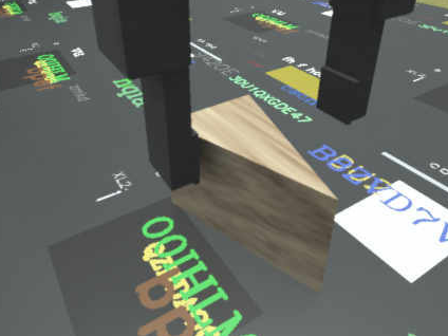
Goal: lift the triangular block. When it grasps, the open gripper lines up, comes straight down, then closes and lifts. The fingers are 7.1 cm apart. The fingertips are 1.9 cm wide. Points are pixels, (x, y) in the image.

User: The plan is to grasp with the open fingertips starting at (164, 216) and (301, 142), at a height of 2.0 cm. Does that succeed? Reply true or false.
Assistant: true
